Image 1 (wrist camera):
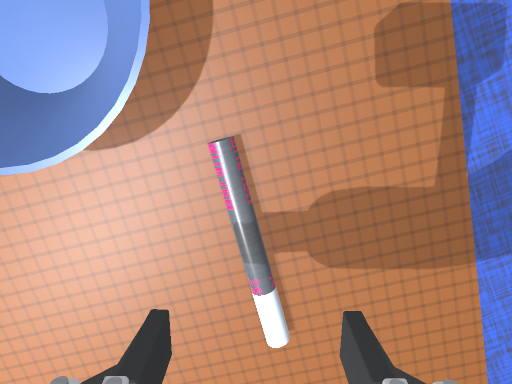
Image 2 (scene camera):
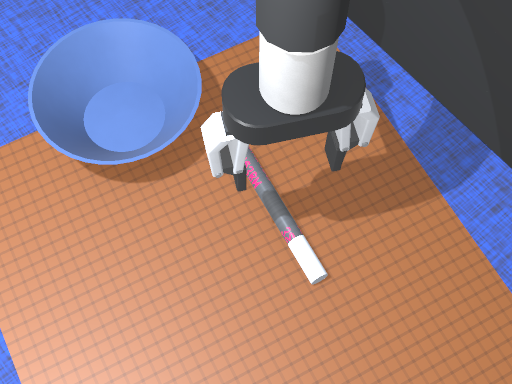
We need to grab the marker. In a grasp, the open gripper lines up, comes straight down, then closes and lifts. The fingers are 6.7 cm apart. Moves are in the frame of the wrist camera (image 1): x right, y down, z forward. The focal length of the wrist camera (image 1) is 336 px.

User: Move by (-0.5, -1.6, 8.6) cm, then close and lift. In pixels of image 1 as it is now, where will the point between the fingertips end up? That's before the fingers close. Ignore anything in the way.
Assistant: (247, 252)

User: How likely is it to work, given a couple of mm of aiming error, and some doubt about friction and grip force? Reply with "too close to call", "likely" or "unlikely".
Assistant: likely
